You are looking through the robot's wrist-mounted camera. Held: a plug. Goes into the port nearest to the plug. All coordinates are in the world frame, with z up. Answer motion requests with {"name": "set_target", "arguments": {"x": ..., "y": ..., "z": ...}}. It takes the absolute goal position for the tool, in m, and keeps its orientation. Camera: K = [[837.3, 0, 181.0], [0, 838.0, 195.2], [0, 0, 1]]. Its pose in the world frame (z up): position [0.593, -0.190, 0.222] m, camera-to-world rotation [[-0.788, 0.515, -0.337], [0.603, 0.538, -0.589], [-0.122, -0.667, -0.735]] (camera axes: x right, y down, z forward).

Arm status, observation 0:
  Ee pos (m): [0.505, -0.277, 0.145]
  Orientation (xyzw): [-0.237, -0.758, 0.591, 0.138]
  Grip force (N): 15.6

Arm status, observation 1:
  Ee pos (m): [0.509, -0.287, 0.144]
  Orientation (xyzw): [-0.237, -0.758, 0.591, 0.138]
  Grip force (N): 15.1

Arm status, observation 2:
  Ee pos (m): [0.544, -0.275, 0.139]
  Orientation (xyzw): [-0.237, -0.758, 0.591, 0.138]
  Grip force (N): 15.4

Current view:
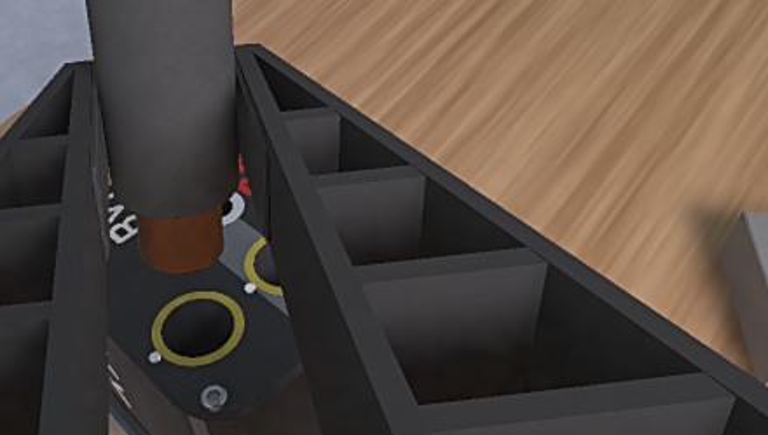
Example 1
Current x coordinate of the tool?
0.544 m

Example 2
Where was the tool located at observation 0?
[0.505, -0.277, 0.145]

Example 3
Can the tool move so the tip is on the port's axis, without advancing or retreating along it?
{"name": "set_target", "arguments": {"x": 0.542, "y": -0.281, "z": 0.138}}
